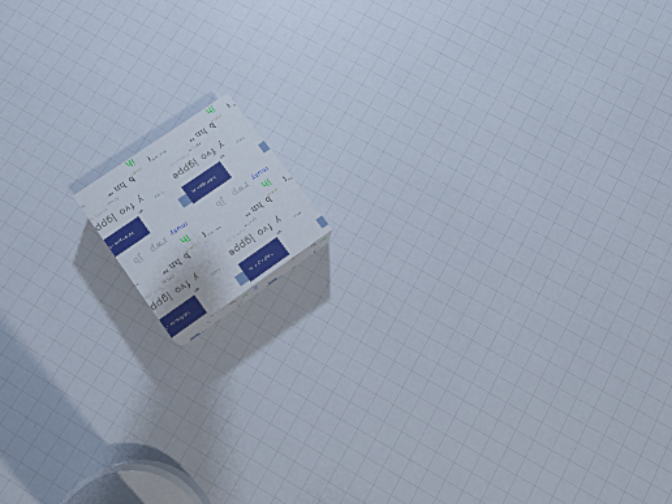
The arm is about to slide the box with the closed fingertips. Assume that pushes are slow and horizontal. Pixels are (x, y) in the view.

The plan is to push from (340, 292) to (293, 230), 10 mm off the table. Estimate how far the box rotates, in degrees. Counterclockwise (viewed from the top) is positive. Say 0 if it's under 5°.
13
